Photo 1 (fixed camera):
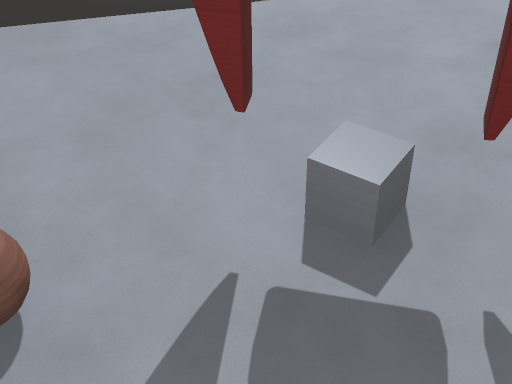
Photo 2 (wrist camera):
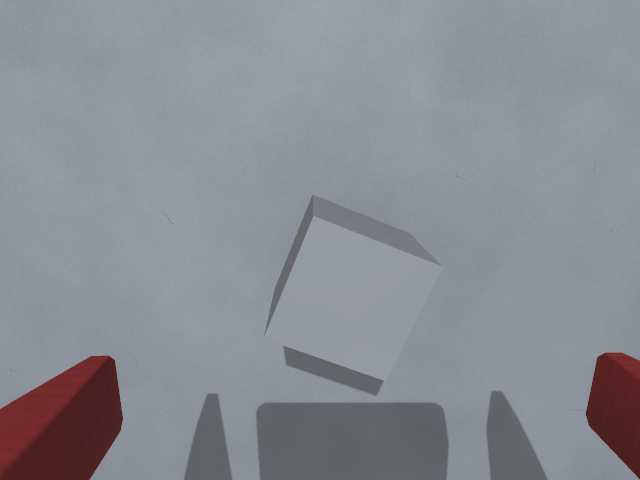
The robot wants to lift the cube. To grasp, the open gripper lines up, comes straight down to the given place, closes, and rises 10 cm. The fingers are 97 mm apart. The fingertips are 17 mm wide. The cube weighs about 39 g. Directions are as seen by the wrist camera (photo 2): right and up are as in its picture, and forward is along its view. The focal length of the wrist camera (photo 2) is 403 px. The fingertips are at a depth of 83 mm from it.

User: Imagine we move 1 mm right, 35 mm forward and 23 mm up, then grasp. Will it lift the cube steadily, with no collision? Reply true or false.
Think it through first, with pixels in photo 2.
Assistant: Open fingertips: (182, 265) and (512, 265)
Their height above the table: 18 mm
Way in: clear.
The fingers overlap it by 17 mm from their tips.
Width at the pads: 42 mm
Once gripped, the pads press on it about 5° from head-on.
Weight: about 39 g
Center of mass: (345, 279), 6 mm horizontally from the middle of where it's gripped
The pads can hold that.
Answer: true

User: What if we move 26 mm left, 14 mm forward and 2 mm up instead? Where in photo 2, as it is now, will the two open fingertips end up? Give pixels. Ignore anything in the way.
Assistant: (36, 360) and (444, 357)

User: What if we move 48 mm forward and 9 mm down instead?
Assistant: (194, 360) and (492, 358)

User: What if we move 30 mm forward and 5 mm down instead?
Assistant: (173, 369) and (519, 367)

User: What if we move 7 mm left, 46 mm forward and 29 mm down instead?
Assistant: (169, 429) and (474, 425)

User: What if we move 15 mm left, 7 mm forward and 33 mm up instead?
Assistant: (63, 230) and (501, 230)
